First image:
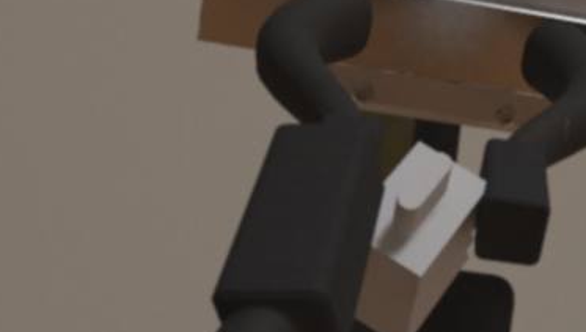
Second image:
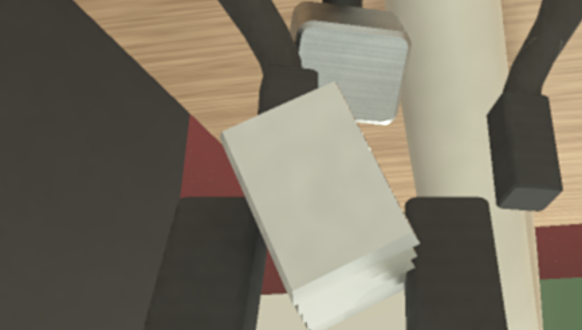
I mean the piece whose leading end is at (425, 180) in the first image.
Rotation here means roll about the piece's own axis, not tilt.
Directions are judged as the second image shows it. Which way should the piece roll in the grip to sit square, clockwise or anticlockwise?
clockwise
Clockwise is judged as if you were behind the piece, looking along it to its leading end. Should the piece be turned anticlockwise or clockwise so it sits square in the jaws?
clockwise
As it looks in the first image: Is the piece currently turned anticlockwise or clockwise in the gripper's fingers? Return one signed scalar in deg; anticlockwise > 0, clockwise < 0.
-26
